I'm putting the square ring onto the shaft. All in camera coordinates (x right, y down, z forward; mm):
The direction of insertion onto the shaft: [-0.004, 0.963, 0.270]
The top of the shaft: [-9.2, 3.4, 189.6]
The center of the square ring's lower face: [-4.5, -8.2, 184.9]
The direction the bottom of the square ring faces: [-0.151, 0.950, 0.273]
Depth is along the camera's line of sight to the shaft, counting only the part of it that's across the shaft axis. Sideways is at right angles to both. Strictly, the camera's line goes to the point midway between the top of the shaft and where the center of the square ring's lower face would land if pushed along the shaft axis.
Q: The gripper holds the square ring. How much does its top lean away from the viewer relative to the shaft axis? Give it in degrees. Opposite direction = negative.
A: -1
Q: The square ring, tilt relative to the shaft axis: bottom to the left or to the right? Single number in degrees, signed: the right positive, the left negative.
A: -8
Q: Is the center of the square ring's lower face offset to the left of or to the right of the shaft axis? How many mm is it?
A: Right, 4.6 mm
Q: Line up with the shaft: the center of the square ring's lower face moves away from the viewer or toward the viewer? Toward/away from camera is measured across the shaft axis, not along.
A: Away
